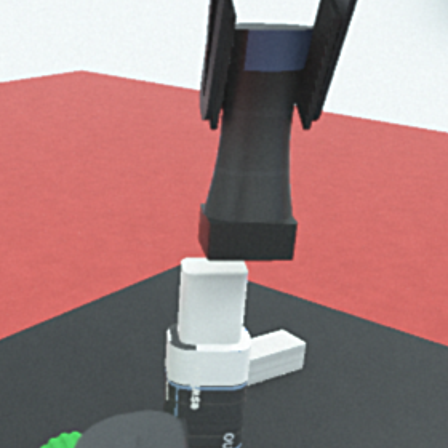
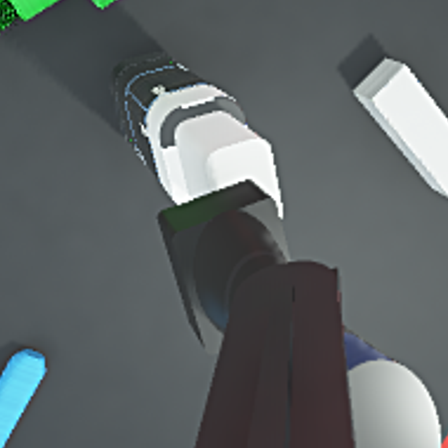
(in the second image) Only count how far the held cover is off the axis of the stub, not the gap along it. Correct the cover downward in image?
No
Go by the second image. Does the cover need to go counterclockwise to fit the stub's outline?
No
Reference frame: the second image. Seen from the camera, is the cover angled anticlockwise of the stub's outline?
Yes
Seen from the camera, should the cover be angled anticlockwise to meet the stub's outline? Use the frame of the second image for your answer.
No
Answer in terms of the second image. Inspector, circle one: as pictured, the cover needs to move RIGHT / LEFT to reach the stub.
Right
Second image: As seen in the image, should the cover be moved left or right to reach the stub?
Right
